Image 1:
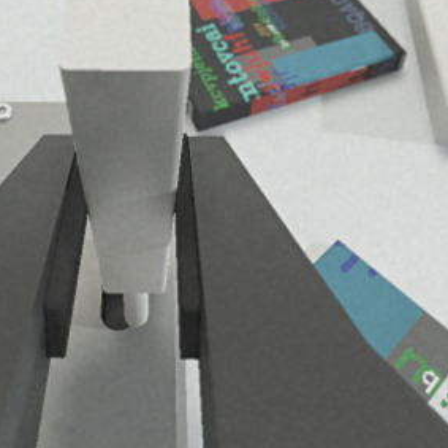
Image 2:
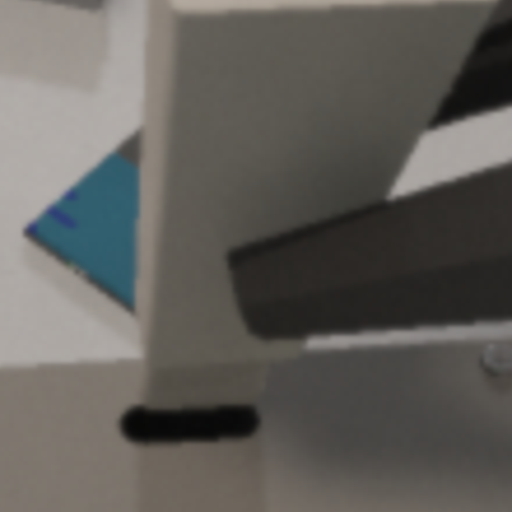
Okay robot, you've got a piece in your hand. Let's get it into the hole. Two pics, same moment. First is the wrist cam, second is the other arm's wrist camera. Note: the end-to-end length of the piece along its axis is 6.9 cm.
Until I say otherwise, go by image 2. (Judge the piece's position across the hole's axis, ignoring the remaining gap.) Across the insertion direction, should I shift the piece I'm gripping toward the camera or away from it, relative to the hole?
I should shift it toward the camera.
